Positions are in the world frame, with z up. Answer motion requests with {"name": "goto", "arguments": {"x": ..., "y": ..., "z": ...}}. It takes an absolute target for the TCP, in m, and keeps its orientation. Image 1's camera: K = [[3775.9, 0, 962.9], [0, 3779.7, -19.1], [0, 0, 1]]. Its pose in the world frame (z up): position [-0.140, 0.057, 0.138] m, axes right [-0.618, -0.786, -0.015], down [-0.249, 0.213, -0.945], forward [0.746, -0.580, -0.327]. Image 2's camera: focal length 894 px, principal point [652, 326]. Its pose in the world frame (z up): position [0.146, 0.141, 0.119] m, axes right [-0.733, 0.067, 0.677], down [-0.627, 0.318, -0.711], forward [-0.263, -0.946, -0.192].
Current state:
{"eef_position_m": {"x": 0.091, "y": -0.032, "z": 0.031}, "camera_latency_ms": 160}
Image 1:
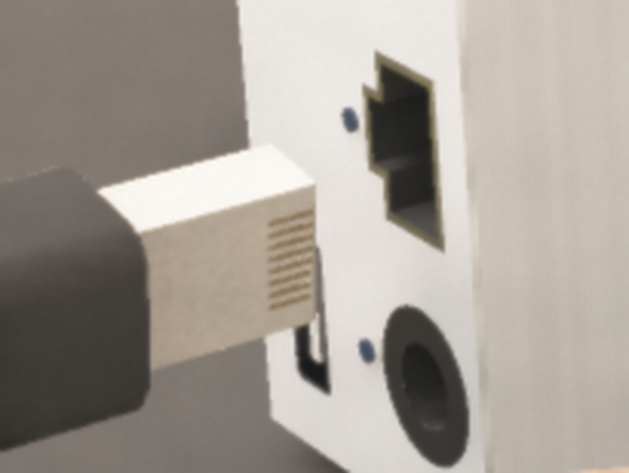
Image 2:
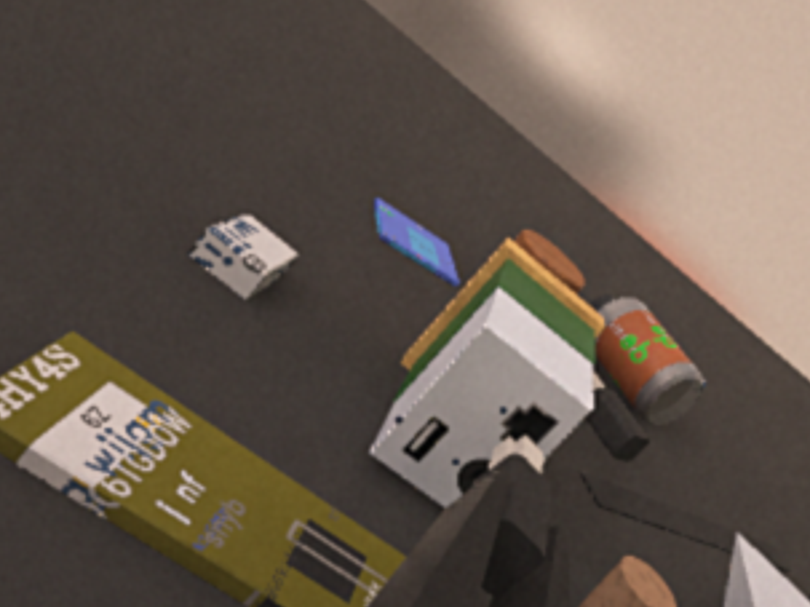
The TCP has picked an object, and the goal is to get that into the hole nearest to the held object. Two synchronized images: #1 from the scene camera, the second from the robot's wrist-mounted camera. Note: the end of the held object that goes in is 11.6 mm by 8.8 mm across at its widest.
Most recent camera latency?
160 ms
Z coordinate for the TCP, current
0.031 m
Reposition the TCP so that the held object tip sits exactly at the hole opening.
{"name": "goto", "arguments": {"x": 0.091, "y": -0.042, "z": 0.035}}
